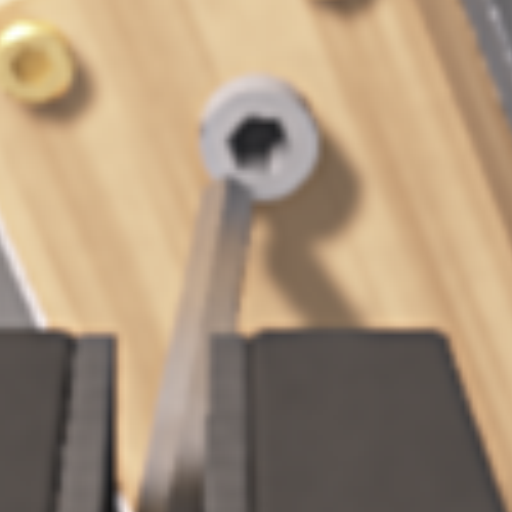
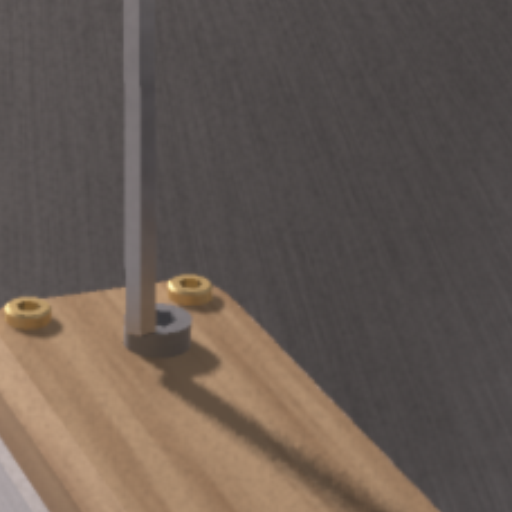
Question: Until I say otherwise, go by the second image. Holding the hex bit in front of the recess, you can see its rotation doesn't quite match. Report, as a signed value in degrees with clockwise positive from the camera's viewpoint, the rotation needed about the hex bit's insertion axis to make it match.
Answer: -22 degrees
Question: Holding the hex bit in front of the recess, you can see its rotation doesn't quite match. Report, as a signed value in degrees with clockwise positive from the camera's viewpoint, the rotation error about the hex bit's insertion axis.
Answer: +22 degrees
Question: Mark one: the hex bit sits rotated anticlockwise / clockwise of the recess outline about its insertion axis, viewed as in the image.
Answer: clockwise
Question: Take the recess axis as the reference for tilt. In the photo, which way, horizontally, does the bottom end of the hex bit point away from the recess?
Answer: Right
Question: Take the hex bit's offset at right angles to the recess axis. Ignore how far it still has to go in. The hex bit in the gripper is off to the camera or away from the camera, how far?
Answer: To the camera, 3.0 mm.
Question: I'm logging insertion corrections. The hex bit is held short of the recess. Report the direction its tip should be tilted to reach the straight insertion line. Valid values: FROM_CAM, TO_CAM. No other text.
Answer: FROM_CAM
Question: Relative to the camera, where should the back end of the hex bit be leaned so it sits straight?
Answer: Toward the camera
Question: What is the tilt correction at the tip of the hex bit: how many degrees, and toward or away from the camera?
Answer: 3° away from the camera
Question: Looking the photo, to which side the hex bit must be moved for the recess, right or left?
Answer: Right
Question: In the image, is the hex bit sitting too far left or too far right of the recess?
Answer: Left
